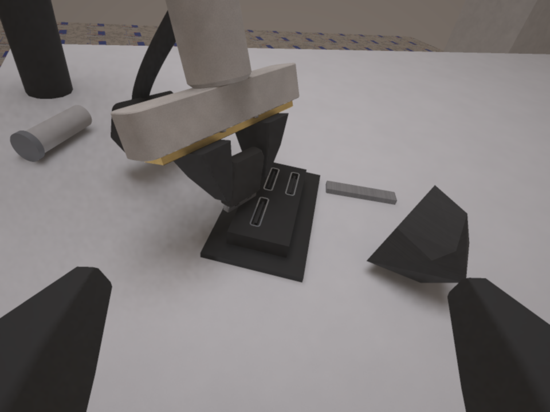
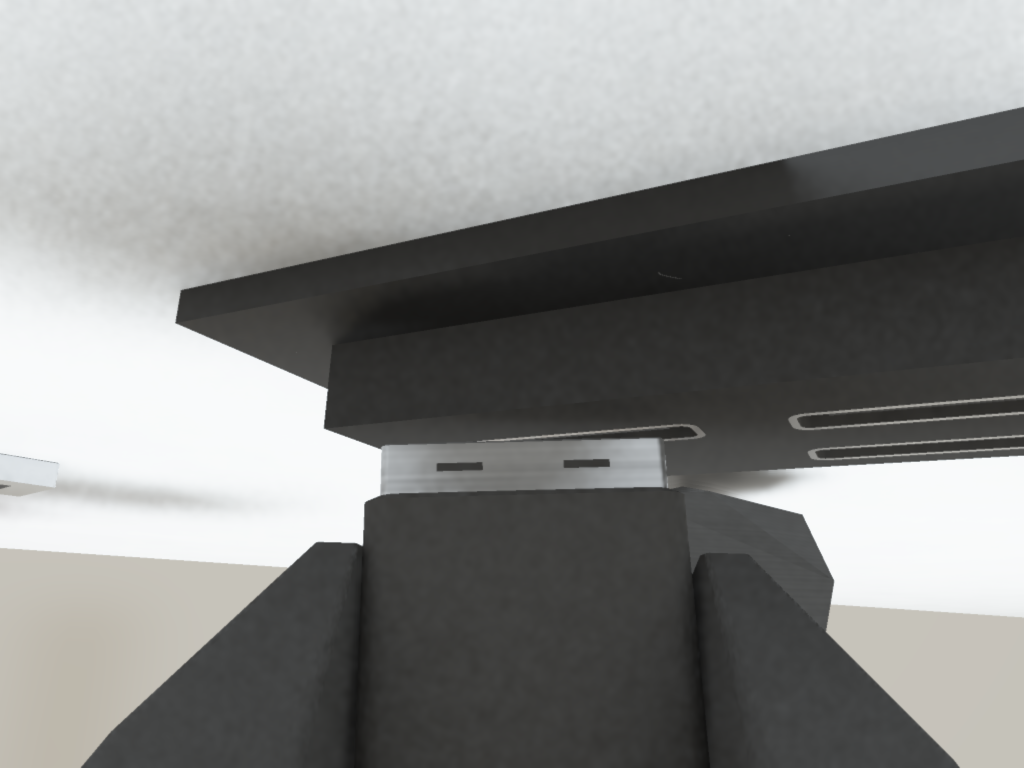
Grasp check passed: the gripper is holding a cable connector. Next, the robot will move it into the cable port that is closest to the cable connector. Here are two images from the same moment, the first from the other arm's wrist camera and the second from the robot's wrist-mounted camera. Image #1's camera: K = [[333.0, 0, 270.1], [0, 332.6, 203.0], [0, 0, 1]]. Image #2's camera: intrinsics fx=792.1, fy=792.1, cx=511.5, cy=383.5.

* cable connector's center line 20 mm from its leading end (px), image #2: [527, 614]
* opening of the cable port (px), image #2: [573, 440]
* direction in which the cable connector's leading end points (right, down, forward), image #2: [-0.02, -0.94, 0.33]
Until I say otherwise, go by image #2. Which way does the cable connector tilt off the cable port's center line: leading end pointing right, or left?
left
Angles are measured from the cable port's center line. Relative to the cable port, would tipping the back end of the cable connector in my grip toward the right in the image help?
No
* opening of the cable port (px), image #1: [259, 211]
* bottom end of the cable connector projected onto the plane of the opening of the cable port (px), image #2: [523, 410]
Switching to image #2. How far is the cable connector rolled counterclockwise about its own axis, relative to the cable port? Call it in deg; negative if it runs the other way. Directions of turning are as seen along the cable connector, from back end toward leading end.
-25
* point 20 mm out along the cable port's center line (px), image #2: [572, 584]
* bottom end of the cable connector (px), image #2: [522, 446]
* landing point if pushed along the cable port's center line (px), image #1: [239, 206]
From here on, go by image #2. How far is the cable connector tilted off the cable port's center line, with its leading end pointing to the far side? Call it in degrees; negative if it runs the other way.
1
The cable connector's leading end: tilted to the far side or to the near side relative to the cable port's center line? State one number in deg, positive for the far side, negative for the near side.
1
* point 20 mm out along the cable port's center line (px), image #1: [262, 191]
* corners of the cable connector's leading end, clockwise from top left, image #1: [222, 209], [250, 192], [256, 195], [228, 213]
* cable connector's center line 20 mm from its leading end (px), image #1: [242, 181]
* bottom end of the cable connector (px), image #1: [240, 202]
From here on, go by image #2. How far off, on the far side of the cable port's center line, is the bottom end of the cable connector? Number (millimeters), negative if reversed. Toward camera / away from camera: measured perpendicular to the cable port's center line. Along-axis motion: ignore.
-15.2
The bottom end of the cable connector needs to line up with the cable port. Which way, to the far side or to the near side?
far side
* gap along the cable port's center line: 4.5 mm
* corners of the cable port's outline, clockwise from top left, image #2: [457, 444], [688, 425], [700, 436], [478, 453]
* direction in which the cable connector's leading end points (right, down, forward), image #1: [-0.14, 0.80, 0.58]
